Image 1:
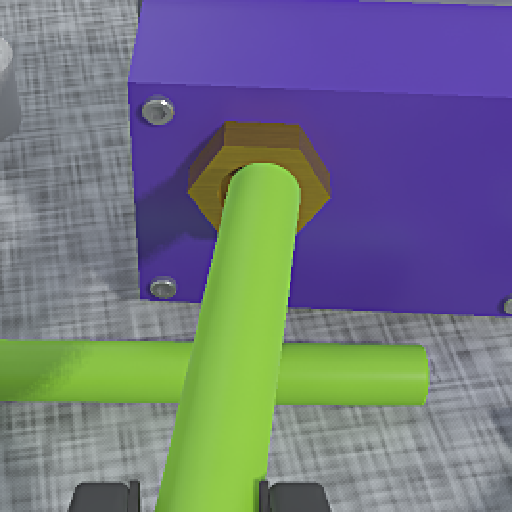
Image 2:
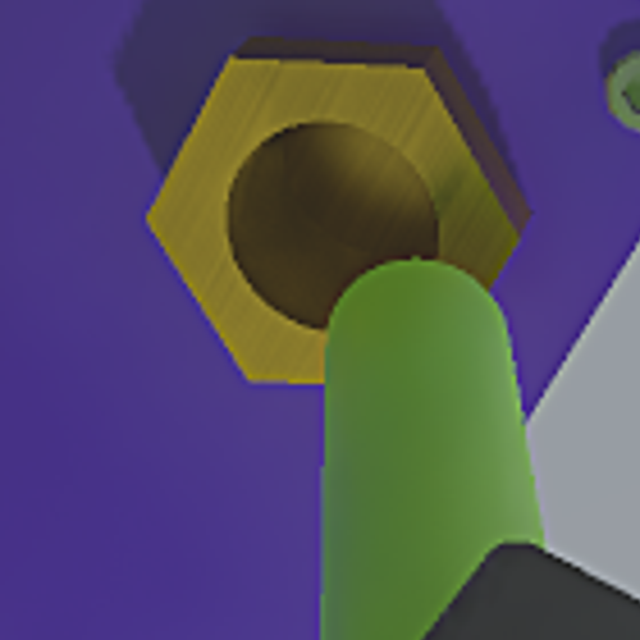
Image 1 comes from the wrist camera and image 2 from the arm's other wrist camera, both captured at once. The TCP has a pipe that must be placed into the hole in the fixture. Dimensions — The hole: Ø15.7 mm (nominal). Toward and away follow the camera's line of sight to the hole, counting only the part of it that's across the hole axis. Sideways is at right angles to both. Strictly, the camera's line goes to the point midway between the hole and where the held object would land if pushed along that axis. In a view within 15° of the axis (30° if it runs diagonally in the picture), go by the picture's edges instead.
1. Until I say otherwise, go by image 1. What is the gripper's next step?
Tilt the pipe's rear end 5 degrees right and 9 degrees away from the camera, pivoting on its leading end. Move the pipe 1.0 mm left and 9.3 mm away from the camera. Then guide it straight in.
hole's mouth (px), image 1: (258, 194)
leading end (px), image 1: (264, 193)
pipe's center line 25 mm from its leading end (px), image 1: (249, 278)
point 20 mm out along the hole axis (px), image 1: (256, 270)
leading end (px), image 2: (418, 348)
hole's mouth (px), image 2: (332, 229)
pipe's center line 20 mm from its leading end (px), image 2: (426, 451)
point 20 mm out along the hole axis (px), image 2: (275, 313)
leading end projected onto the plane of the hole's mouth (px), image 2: (438, 306)
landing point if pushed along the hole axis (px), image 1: (265, 157)
